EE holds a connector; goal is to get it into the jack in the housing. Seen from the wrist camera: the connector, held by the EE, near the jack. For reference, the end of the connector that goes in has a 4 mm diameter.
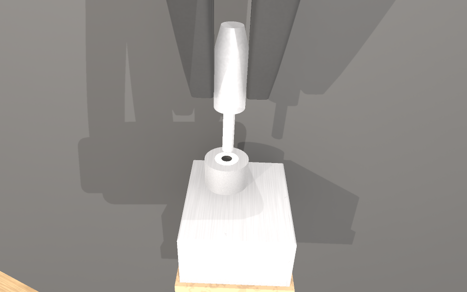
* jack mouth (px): [226, 158]
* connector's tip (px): [227, 150]
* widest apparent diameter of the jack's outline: 11 px
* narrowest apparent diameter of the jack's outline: 6 px
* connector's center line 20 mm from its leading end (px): [229, 101]
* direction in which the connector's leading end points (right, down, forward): [-0.04, 0.82, 0.56]
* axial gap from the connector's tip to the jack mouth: 9.2 mm
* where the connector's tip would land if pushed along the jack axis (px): [227, 171]
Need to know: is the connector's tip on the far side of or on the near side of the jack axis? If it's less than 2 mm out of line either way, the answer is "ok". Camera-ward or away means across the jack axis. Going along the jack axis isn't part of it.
near side
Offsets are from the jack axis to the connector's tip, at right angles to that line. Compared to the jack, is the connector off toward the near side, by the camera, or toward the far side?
Toward the near side, 8.5 mm.
